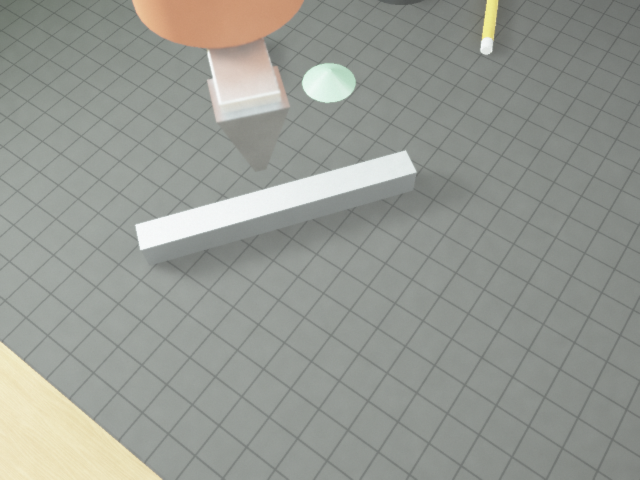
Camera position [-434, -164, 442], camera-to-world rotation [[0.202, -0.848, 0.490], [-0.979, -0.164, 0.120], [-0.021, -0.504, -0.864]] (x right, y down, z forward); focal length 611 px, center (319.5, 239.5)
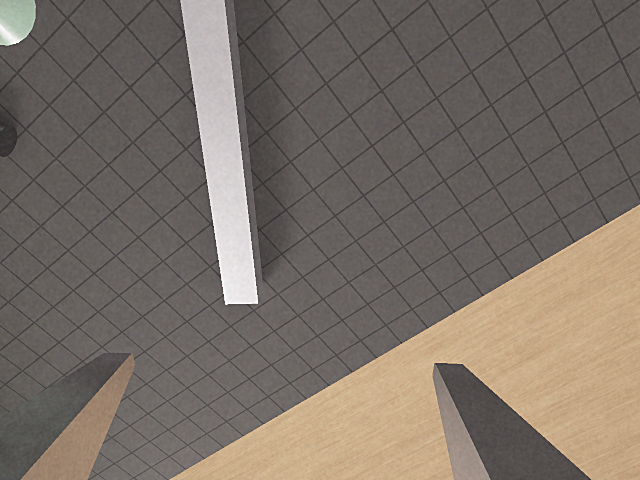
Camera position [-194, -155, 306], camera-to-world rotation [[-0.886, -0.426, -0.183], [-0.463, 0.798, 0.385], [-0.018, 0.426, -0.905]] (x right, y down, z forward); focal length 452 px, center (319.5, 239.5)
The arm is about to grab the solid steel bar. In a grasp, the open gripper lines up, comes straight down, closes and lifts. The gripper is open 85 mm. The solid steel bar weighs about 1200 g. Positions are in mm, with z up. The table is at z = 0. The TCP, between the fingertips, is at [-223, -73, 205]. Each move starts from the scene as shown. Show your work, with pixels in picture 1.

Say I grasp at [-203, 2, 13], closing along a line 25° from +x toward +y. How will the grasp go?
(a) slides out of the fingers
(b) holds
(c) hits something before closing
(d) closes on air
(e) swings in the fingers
Open fingertips: [184, 190] and [197, 276]
Their height above the table: 13 mm
Way in: clear.
The fingers overlap it by 14 mm from their tips.
Width at the pads: 24 mm
Once gripped, the pads press on it about 5° from head-on.
Weight: about 1200 g
Center of mass: [280, 206], 77 mm horizontally from the middle of where it's gripped
That's more twist than the pads can resist.
Answer: e

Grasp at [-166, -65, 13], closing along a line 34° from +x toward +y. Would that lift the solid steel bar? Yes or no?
Open fingertips: [263, 169] and [299, 247]
Their height above the table: 13 mm
Way in: clear.
The fingers overlap it by 14 mm from their tips.
Width at the pads: 24 mm
Once gripped, the pads press on it about 5° from head-on.
Weight: about 1200 g
Center of mass: [280, 206], 0 mm horizontally from the middle of where it's gripped
The pads can hold that.
Answer: Yes
